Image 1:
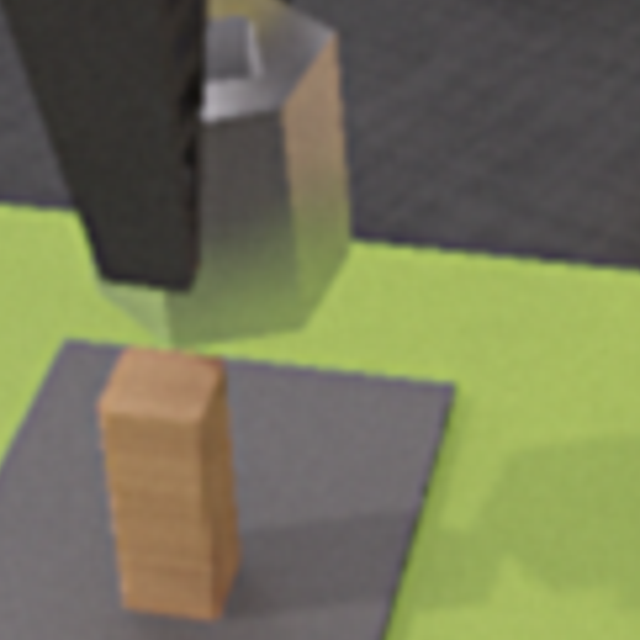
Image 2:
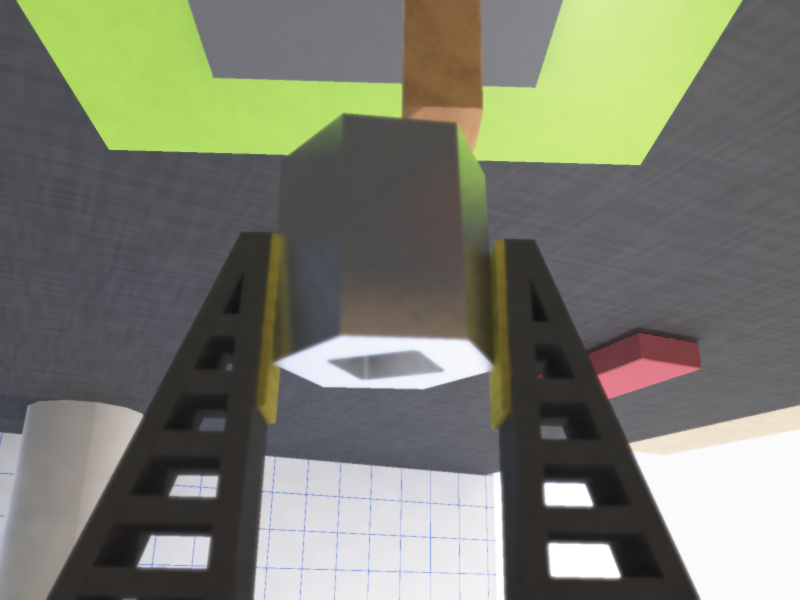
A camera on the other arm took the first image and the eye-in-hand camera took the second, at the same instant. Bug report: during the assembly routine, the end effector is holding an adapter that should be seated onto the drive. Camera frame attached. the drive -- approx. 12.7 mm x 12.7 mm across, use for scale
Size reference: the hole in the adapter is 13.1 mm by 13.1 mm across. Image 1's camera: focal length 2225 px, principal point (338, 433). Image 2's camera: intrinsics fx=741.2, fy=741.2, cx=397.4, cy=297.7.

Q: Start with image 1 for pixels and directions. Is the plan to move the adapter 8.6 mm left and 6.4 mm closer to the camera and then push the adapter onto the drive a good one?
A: No. Tilt the adapter's back end 2 degrees right, pivoting on its leading end. Twist it 22 degrees clockwise, as seen from its back end. Then make that move, and guide it straight on.
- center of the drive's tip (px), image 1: (162, 382)
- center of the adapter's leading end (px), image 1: (224, 273)
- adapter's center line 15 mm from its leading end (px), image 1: (211, 170)
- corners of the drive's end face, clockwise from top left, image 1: (127, 345), (226, 356), (199, 421), (96, 409)
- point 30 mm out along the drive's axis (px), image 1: (140, 174)
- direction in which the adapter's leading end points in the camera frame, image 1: [0.07, 0.74, 0.66]
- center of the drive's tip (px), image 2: (440, 130)
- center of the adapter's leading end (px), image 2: (385, 166)
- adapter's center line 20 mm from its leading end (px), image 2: (386, 290)
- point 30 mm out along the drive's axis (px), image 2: (440, 301)
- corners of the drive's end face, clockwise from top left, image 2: (402, 106), (484, 108), (474, 152), (400, 150)
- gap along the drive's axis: 10.8 mm
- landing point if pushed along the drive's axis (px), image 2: (386, 106)
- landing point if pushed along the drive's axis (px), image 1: (230, 344)
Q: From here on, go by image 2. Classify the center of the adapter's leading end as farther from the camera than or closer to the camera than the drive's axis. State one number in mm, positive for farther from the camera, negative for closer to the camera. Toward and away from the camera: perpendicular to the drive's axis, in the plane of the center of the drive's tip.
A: -6.5
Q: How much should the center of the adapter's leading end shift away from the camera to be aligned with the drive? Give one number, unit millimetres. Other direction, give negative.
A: 6.5
